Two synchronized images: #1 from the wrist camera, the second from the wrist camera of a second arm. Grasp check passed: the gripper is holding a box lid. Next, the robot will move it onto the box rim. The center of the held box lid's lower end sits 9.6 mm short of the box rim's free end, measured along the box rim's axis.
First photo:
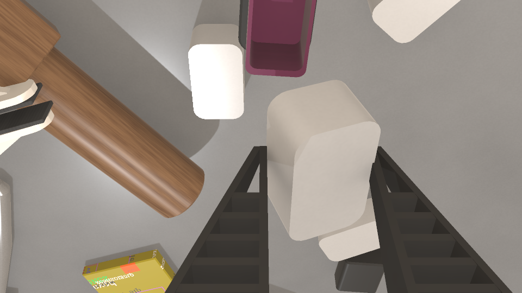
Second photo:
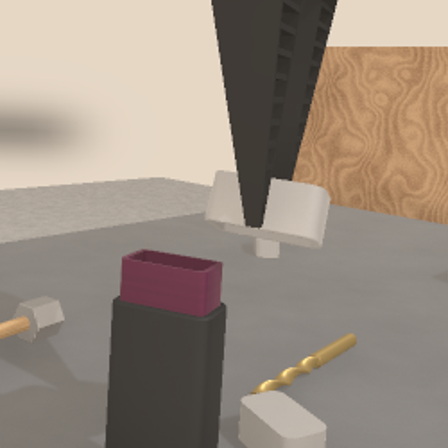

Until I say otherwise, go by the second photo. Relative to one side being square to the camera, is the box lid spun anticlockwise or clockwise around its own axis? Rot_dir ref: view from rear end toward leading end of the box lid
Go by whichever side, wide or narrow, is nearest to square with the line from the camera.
Clockwise
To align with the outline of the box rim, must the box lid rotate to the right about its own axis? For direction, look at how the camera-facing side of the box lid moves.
No
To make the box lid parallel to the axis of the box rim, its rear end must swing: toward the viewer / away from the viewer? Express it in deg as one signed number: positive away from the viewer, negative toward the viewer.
-20
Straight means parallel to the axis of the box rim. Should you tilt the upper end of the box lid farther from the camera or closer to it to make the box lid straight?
closer
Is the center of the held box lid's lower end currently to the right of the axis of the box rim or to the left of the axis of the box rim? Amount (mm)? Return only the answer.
Right, 25.3 mm
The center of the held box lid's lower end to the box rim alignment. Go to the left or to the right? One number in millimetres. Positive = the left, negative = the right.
25.3
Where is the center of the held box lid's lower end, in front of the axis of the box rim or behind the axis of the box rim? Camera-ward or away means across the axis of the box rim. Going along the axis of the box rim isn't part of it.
In front
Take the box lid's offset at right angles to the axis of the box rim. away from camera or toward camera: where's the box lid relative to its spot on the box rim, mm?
toward camera, 2.6 mm
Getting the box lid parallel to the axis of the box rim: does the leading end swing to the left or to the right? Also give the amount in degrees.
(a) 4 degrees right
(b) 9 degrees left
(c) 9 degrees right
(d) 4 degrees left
c
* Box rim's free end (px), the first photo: (280, 21)
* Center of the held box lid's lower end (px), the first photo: (304, 141)
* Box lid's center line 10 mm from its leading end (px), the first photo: (323, 171)
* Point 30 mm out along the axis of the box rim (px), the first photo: (285, 107)
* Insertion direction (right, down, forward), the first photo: [0.00, -0.65, 0.76]
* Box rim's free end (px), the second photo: (172, 260)
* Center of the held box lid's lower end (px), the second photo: (262, 234)
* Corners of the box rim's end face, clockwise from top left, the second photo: (118, 258), (142, 248), (225, 262), (205, 273)
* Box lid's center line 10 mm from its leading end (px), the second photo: (270, 200)
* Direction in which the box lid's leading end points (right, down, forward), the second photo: [-0.22, 0.94, -0.26]
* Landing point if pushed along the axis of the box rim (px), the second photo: (260, 267)
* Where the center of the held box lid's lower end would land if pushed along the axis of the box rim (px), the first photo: (301, 115)
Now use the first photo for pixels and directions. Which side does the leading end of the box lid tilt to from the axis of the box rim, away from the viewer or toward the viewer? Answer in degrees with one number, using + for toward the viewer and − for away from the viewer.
5
